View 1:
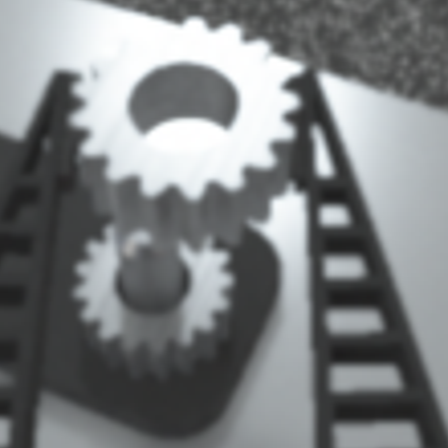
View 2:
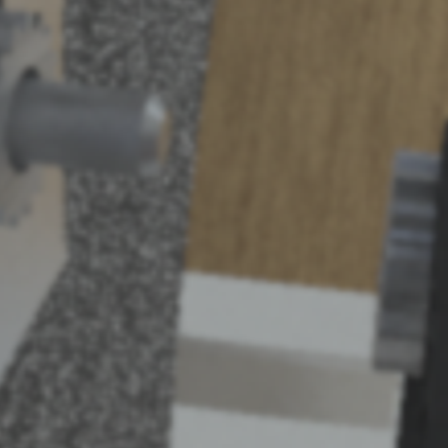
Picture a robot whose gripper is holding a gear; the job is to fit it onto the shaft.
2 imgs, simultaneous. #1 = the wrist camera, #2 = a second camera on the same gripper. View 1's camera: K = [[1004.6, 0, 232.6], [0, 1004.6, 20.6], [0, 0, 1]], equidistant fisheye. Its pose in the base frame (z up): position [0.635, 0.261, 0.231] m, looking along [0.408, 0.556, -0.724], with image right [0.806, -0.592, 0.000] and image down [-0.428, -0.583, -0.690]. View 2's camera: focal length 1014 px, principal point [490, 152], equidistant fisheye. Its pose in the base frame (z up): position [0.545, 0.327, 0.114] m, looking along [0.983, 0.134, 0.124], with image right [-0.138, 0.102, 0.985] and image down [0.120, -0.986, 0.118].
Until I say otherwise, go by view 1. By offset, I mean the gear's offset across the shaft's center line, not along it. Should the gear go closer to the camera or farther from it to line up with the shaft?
Farther

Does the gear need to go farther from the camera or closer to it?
Farther from the camera, by 10.1 mm.
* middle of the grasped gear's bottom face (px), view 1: [187, 164]
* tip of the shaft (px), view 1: [145, 224]
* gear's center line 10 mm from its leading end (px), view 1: [185, 119]
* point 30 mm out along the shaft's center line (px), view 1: [131, 114]
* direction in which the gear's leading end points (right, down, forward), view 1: [0.00, 0.69, 0.72]
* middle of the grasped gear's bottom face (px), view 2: [383, 259]
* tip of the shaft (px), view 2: [164, 137]
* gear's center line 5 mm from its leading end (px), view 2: [421, 264]
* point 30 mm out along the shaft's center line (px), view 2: [390, 164]
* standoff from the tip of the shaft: 30.5 mm
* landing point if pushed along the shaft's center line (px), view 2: [154, 231]
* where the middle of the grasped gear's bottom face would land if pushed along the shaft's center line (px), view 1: [194, 272]
